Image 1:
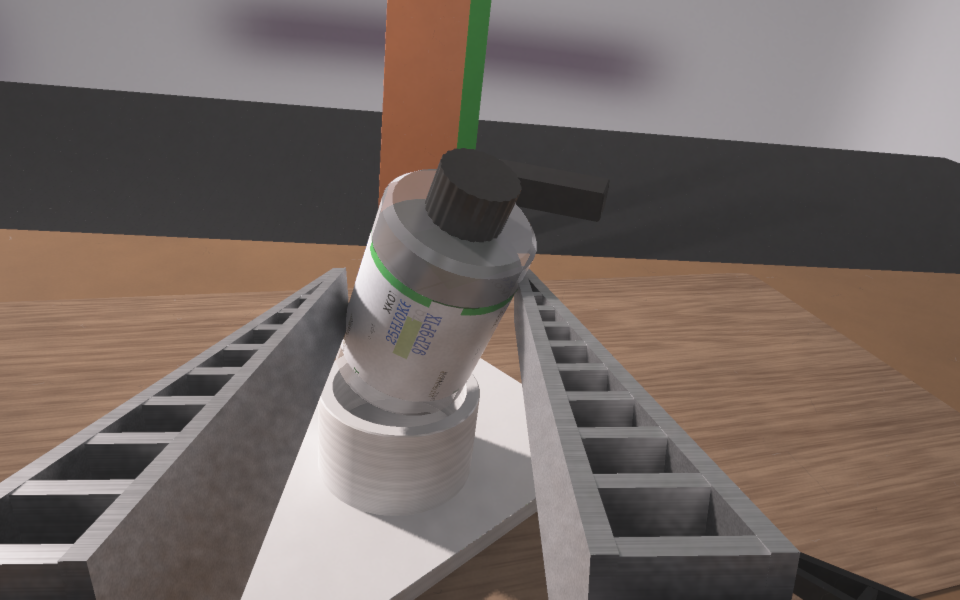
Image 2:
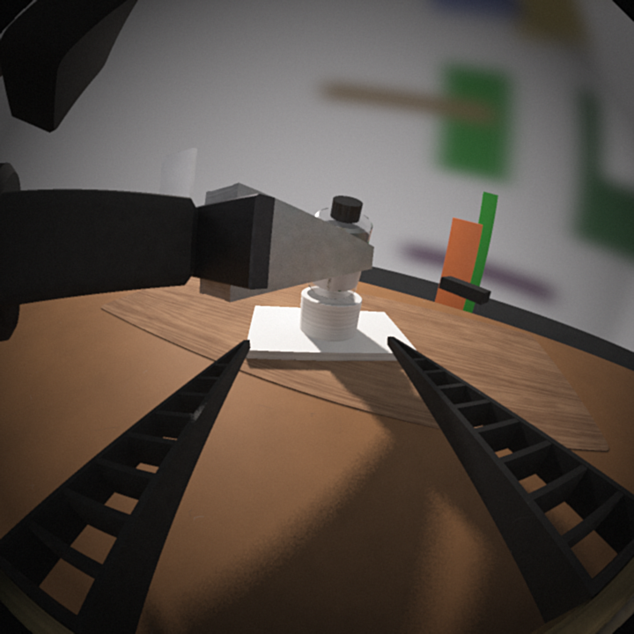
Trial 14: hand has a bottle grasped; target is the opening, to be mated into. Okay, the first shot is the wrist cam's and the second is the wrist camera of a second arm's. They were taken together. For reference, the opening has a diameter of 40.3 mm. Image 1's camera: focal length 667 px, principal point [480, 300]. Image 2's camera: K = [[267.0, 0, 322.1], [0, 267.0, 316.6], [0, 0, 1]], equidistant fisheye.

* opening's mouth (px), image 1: [400, 385]
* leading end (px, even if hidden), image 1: [400, 363]
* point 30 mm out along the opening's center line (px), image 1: [406, 296]
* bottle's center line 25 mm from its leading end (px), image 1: [425, 305]
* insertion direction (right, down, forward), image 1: [-0.11, 0.89, 0.45]
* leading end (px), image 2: [331, 284]
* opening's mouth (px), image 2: [332, 294]
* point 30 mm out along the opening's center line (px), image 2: [336, 258]
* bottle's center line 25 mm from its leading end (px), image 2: [337, 257]
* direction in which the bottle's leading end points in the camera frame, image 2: [-0.13, 0.71, 0.70]
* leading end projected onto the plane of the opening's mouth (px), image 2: [330, 295]
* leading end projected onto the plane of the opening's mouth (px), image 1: [399, 389]
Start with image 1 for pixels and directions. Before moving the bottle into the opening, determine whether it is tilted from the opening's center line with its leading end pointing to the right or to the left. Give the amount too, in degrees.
13° left
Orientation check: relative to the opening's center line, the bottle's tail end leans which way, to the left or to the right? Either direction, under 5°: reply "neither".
right
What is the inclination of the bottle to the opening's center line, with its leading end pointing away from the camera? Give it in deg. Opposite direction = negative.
17
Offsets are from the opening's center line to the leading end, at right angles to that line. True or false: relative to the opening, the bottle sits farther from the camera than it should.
False
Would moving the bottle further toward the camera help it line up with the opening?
No
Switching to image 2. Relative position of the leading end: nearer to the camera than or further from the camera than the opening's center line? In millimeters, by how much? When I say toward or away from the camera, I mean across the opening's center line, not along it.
1.9 mm nearer
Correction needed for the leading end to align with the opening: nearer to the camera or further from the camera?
further
